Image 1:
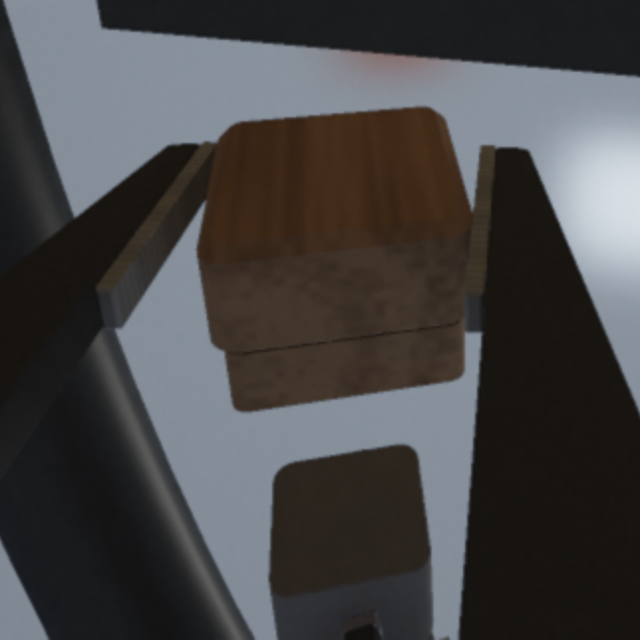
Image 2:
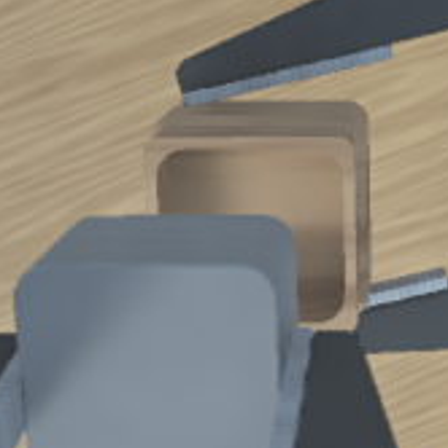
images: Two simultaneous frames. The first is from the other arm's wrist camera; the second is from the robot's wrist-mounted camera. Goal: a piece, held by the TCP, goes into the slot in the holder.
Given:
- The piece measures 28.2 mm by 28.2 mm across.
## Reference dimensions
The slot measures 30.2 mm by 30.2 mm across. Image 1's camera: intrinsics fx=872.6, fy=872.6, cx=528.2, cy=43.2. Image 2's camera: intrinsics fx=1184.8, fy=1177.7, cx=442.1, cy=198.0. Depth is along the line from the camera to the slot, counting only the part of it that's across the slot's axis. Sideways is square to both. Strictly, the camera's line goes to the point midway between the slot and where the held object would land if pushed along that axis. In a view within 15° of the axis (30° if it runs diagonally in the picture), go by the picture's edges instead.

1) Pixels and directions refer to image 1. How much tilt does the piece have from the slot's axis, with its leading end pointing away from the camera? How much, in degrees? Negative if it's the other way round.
0
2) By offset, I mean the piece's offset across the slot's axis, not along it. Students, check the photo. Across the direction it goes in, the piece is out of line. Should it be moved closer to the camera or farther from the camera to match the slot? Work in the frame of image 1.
Closer
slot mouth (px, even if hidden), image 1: [348, 318]
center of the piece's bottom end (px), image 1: [348, 512]
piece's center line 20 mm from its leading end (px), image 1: [355, 584]
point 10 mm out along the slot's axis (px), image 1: [351, 365]
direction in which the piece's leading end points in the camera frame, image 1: [0.02, -0.92, -0.40]
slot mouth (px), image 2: [252, 238]
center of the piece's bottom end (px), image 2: [185, 322]
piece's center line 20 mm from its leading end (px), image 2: [152, 385]
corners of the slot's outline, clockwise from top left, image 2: [154, 149], [342, 147], [346, 323], [165, 325]
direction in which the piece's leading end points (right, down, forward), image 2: [-0.03, -0.25, 0.97]
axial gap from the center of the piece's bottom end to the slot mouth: 47 mm
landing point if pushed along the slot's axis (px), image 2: [238, 223]
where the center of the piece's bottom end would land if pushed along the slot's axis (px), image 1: [331, 311]
